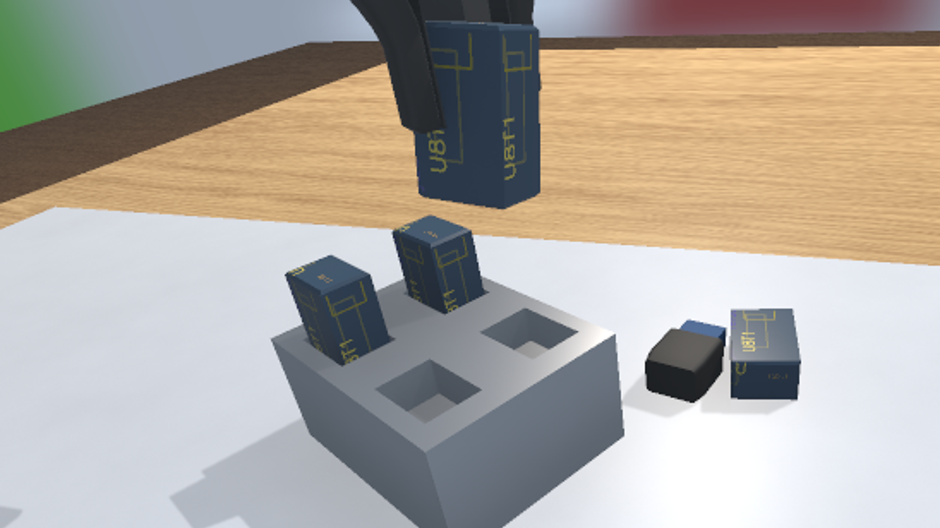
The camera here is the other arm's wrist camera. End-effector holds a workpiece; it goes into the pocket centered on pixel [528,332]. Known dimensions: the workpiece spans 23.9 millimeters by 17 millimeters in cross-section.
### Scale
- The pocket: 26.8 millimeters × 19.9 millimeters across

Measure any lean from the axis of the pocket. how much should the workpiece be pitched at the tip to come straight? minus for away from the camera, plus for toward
-6.2°
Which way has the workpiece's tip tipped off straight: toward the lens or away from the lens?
Toward the lens, by 6.2°.
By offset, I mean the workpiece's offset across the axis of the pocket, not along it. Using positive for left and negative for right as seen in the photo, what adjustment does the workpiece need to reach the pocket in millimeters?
-6.5 mm
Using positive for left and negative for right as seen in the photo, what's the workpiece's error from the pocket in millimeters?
+6.5 mm
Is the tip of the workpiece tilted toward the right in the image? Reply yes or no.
no
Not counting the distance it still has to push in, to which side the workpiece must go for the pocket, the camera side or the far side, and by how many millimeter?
To the far side, 29.1 mm.
